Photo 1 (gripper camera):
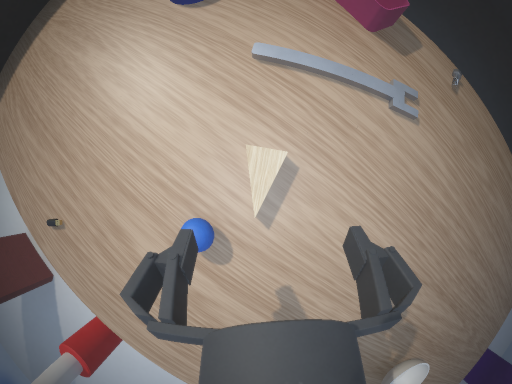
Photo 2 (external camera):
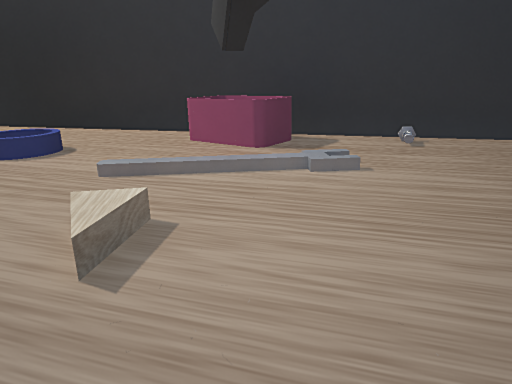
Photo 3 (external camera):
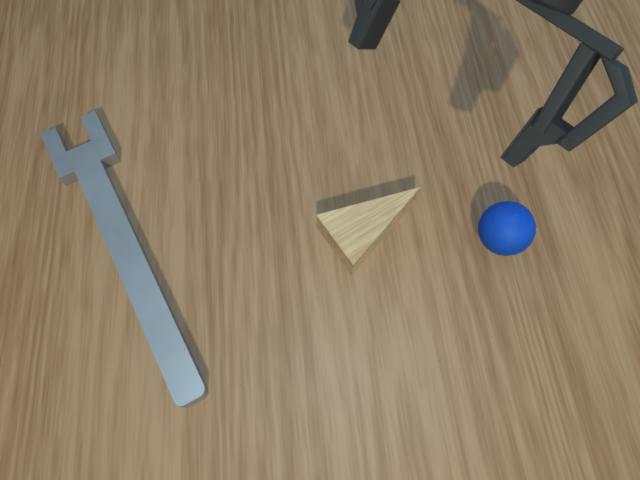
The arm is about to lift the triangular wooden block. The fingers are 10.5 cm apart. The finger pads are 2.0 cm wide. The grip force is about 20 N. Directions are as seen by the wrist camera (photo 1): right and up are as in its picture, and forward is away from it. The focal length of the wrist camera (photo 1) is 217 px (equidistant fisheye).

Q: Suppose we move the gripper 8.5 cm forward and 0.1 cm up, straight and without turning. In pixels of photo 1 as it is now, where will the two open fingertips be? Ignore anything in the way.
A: (217, 222) and (315, 220)

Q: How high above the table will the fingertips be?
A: 1.5 cm

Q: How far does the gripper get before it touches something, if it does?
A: About 6.4 cm

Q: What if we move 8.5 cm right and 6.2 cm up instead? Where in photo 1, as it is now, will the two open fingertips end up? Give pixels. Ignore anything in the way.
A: (319, 149) and (429, 156)

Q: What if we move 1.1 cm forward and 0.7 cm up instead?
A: (199, 227) and (340, 225)

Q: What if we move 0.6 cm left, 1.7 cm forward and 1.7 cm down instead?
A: (195, 255) and (329, 253)

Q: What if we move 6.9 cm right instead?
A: (296, 240) and (416, 230)
